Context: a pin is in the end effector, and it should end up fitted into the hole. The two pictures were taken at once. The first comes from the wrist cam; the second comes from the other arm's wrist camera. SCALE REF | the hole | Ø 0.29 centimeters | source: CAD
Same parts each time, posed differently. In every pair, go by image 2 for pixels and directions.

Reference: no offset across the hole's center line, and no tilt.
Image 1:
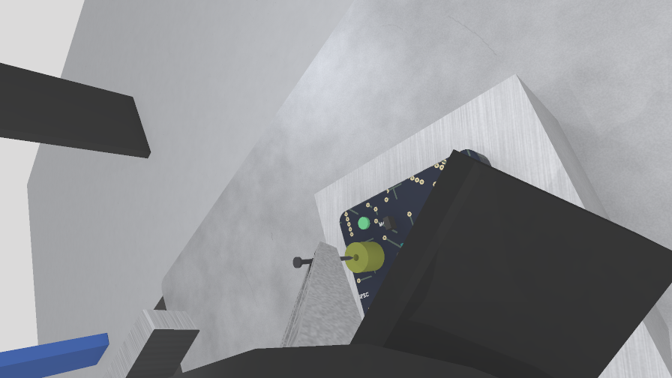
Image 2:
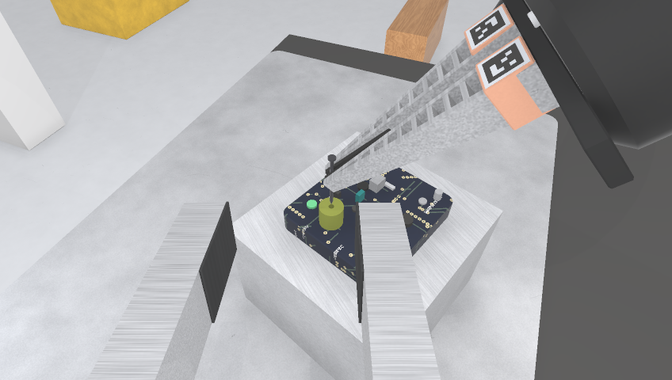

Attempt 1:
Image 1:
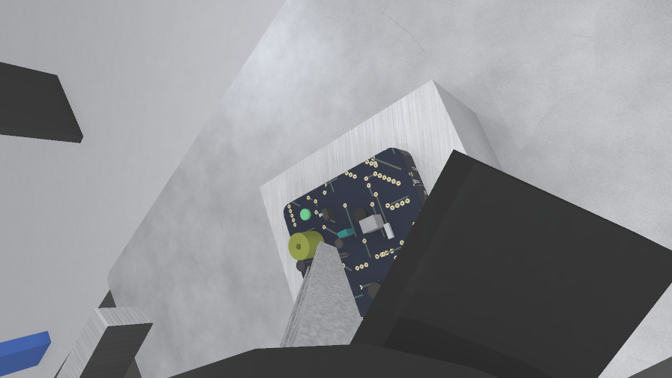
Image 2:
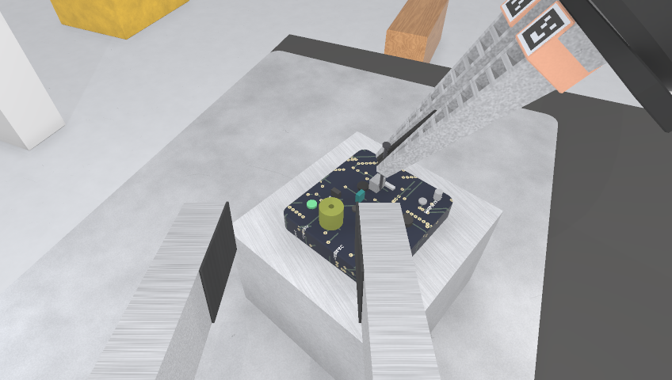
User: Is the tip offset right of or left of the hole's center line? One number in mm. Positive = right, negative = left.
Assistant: 25
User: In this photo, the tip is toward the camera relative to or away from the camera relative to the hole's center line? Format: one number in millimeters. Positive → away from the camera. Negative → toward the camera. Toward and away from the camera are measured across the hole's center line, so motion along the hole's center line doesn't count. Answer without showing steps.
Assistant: 14
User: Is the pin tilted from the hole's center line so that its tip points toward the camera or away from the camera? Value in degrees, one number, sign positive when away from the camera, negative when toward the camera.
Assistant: 0
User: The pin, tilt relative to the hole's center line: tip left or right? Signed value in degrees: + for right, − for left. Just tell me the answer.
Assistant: 0
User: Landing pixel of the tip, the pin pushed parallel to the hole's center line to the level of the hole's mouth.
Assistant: (380, 190)
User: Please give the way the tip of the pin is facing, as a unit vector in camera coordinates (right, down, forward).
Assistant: [-0.02, 0.69, 0.73]
